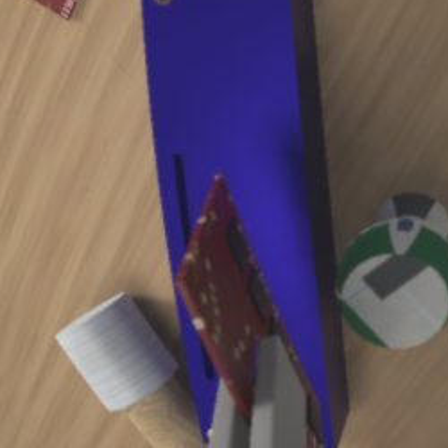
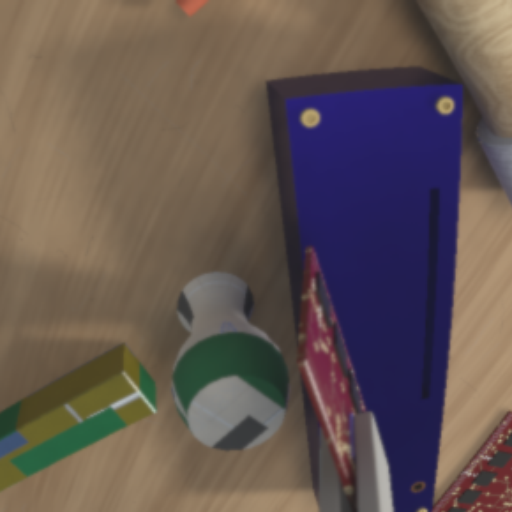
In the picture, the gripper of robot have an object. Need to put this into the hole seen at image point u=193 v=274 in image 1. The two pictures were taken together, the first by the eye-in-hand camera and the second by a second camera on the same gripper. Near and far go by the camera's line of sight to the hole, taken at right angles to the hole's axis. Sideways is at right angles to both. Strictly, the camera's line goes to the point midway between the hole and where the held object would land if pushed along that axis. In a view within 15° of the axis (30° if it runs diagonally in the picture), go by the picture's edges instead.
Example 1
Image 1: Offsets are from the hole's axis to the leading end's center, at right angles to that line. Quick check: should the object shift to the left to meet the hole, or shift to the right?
It should shift to the left.
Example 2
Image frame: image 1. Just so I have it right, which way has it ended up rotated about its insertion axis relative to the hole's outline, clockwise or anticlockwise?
Anticlockwise
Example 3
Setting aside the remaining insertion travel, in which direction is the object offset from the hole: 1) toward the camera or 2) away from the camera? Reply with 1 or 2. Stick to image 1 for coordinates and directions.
1
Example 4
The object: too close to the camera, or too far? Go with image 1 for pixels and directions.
Too close
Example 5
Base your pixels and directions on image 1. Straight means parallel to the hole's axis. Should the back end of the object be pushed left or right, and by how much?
Left, 14°
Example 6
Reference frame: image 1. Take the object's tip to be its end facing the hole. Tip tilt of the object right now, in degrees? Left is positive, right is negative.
+14°
